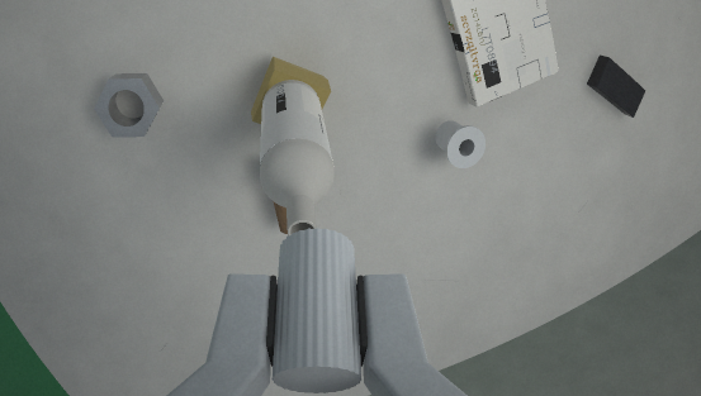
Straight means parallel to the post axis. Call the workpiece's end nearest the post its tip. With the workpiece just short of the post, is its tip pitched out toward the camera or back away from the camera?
Out toward the camera
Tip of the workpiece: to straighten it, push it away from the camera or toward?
Away
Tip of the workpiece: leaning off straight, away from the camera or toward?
Toward
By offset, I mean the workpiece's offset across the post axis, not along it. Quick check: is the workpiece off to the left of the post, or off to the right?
It's off to the right.
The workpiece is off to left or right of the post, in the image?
Right
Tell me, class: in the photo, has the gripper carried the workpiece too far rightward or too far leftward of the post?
It has carried it too far rightward.
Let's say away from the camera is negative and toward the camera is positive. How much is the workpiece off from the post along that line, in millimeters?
+33.4 mm
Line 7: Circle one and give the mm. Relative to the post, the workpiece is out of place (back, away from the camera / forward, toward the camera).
Forward, toward the camera, 33.4 mm
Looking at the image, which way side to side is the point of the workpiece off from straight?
Right
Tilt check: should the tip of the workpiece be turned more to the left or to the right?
left
